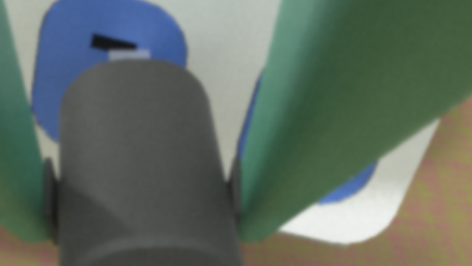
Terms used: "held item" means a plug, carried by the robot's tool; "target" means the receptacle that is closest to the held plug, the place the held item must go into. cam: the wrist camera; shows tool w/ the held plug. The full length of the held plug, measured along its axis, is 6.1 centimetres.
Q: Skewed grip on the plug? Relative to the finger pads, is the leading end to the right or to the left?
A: Left
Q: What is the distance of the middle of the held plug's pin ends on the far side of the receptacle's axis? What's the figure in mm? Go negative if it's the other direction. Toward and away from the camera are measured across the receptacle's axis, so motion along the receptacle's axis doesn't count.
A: 0
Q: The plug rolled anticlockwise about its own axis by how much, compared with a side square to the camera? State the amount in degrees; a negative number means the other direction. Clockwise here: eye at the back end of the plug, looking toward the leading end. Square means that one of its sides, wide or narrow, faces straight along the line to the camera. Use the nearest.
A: -5
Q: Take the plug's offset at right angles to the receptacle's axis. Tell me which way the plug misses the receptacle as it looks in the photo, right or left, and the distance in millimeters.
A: Right, 4 millimeters
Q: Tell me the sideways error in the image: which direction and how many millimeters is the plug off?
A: Right, 4 mm
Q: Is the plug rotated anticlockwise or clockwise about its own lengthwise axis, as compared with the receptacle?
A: Anticlockwise
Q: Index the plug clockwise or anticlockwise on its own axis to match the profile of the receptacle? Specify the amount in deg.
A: 11 deg clockwise
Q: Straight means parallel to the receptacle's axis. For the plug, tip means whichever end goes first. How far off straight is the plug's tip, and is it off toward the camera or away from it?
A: 4°, away from the camera
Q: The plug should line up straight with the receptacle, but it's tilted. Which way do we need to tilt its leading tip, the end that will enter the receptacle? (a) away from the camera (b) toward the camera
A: b
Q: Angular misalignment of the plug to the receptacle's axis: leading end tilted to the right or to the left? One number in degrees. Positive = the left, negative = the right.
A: 9
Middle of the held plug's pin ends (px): [129, 90]
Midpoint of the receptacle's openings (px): [107, 80]
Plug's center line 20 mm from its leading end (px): [135, 156]
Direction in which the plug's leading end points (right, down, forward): [-0.06, -0.70, 0.71]
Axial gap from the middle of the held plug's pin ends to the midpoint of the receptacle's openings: 1 mm
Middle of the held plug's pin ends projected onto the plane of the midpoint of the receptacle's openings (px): [129, 87]
